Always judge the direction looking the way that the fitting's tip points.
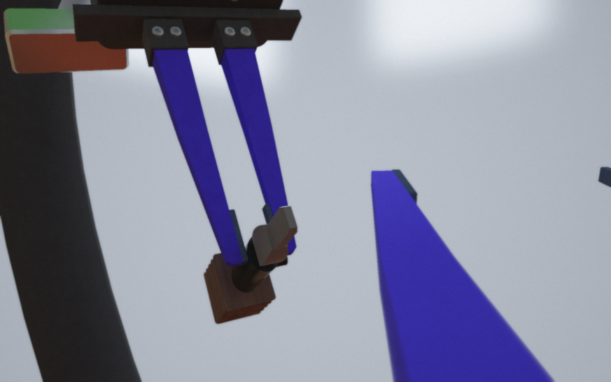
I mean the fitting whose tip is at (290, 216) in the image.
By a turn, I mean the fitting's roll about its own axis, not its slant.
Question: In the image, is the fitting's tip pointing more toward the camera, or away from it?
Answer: Toward
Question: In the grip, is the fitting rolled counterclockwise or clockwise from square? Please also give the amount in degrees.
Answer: 0°
